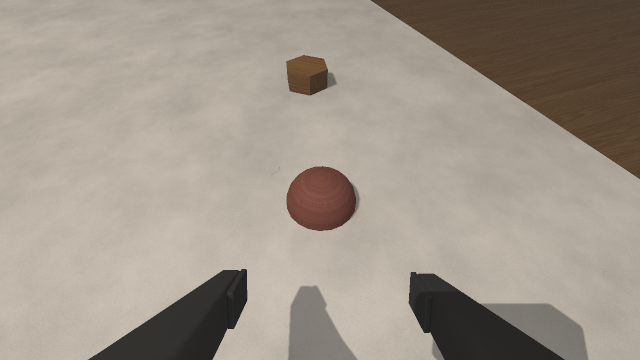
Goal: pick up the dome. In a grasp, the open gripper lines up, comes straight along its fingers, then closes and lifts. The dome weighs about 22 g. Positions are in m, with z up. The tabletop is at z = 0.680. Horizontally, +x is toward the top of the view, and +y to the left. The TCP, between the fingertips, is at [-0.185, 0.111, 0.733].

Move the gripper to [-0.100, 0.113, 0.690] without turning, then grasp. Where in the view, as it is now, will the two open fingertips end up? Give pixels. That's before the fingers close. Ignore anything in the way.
[274, 191] and [368, 192]

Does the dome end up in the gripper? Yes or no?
Yes

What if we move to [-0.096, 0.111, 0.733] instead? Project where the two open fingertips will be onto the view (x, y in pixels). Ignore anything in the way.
[271, 143] and [379, 145]

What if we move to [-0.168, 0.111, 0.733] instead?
[253, 247] and [401, 249]

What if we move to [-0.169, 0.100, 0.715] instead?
[280, 266] and [415, 269]

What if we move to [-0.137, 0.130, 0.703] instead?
[238, 225] and [349, 227]
